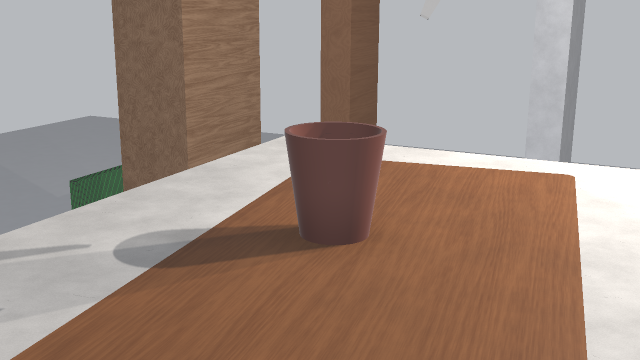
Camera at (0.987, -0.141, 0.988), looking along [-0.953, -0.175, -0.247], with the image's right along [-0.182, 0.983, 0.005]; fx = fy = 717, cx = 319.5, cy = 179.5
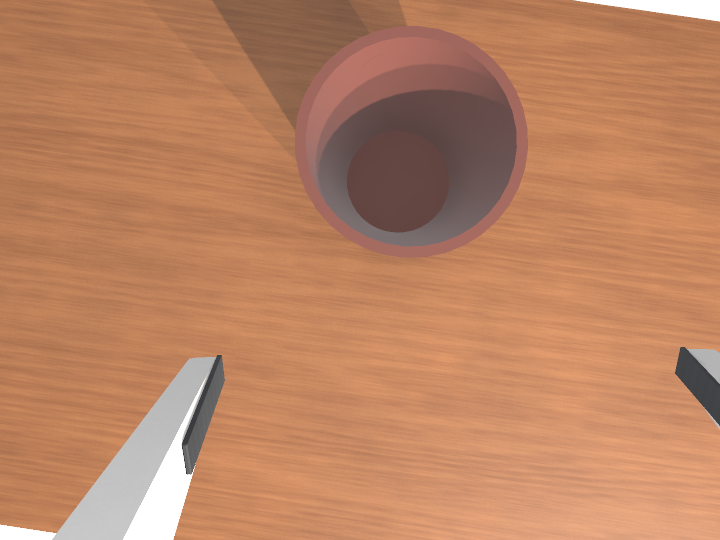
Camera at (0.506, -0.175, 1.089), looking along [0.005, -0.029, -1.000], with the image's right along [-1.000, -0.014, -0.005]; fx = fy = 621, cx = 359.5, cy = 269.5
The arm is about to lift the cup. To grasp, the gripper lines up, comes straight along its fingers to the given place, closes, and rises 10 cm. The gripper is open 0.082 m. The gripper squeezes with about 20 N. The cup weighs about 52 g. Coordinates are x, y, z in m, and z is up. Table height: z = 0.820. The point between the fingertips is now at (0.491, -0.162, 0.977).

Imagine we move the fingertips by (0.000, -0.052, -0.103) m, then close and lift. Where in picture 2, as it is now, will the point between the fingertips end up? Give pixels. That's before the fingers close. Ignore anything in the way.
(408, 178)

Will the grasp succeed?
Yes
